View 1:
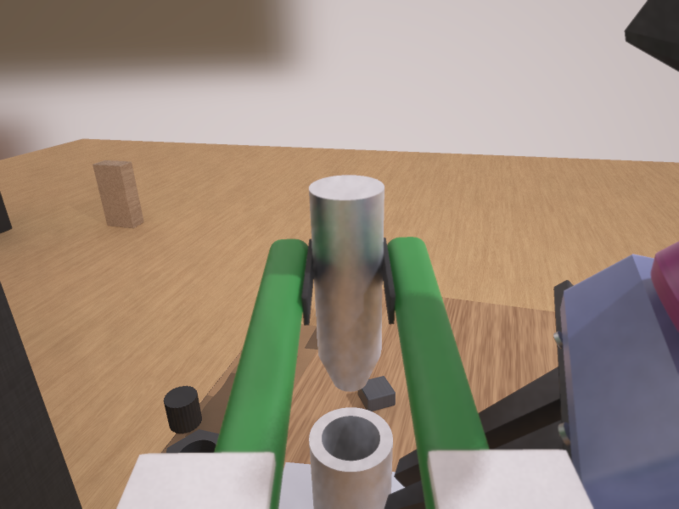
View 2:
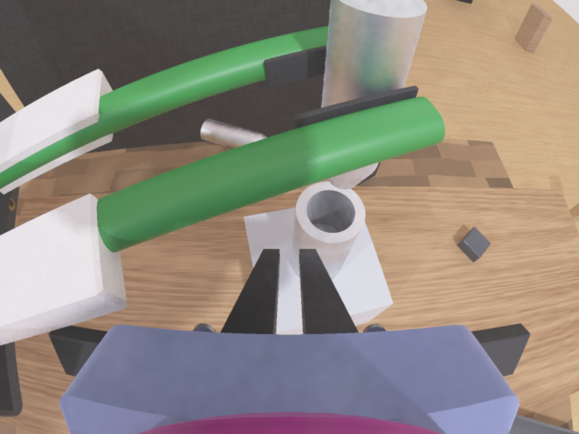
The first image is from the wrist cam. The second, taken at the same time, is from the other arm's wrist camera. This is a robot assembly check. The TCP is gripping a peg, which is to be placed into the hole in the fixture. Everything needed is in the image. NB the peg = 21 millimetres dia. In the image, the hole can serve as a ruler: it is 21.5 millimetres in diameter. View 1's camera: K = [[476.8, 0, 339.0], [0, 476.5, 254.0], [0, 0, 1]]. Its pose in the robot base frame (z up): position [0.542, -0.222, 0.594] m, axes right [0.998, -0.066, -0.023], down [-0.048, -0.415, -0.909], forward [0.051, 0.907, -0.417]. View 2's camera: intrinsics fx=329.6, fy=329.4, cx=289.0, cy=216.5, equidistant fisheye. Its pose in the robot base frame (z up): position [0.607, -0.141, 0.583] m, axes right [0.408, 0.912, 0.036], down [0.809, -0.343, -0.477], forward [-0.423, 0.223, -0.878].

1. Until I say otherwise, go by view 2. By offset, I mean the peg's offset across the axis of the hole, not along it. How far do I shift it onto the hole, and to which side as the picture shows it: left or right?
0.8 mm to the left

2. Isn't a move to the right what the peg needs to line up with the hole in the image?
No

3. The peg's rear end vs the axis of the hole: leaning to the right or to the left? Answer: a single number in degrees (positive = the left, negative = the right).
+2

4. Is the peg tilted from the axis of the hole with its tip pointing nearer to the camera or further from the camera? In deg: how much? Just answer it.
further, 1°
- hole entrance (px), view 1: x=350, y=437
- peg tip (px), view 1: x=350, y=379
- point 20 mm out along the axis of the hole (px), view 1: x=350, y=394
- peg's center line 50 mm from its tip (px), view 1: x=347, y=249
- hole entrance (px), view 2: x=331, y=210
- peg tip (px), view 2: x=343, y=175
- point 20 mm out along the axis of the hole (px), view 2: x=338, y=184
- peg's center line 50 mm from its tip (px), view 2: x=367, y=64
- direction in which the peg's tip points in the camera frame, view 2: [0.01, 0.47, 0.88]
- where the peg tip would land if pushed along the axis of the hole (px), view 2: x=333, y=210
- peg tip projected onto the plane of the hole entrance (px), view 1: x=351, y=435

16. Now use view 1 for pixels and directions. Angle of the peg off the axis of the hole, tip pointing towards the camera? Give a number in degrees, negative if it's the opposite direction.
-2

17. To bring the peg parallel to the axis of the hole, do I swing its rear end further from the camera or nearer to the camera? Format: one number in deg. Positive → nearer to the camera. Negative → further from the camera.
-2

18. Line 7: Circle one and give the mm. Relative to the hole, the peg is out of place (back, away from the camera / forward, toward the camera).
Back, away from the camera, 0.9 mm

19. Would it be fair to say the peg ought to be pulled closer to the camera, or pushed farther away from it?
pulled
